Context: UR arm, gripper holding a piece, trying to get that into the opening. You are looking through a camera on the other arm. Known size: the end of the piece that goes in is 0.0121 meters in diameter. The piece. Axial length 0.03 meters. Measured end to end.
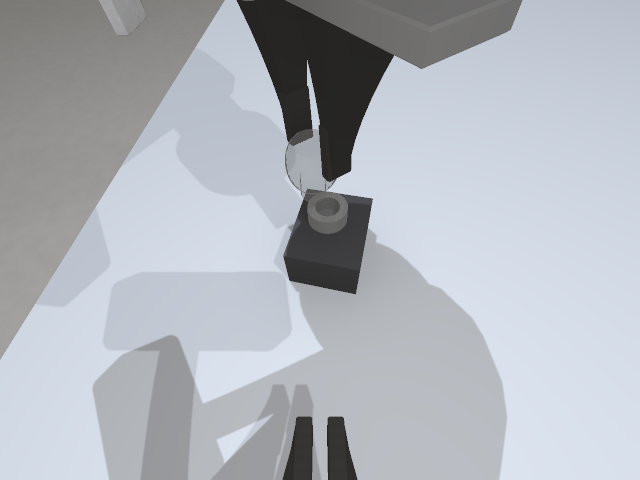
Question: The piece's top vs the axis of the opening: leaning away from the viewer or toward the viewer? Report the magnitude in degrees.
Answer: 0.8 deg toward

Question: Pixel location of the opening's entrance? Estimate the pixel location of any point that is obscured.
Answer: (327, 206)

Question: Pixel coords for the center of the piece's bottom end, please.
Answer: (313, 193)

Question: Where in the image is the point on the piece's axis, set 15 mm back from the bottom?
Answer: (312, 170)

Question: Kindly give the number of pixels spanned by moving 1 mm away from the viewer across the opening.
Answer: 1.5

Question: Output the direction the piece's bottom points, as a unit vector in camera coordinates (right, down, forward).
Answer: [0.00, 0.56, 0.83]

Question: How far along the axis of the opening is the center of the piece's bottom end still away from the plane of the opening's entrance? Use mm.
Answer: 8.7 mm

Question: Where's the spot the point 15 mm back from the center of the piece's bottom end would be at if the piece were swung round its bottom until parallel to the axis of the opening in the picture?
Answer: (311, 170)

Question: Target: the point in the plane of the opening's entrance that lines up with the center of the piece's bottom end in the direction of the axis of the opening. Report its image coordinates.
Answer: (314, 205)
